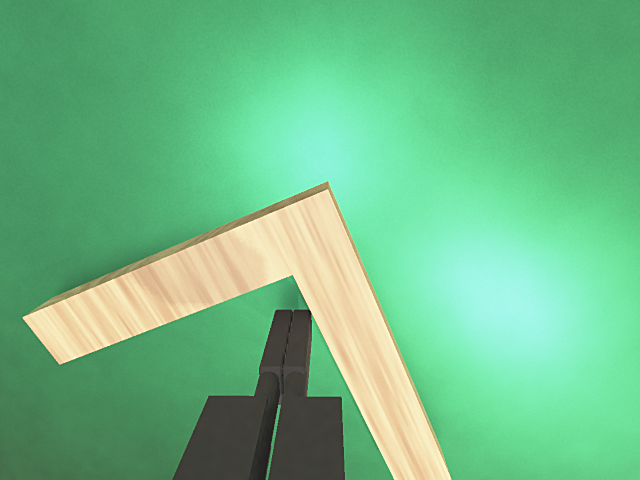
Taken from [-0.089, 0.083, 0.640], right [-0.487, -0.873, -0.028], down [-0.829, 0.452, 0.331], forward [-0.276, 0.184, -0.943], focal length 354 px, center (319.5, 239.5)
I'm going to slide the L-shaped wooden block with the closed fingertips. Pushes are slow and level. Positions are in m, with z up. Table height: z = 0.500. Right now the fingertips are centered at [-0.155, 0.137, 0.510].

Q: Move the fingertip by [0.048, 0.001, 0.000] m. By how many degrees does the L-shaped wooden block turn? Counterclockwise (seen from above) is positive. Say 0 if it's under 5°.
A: 0

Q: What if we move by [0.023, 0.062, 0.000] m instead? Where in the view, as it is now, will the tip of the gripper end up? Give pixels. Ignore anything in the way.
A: [146, 341]
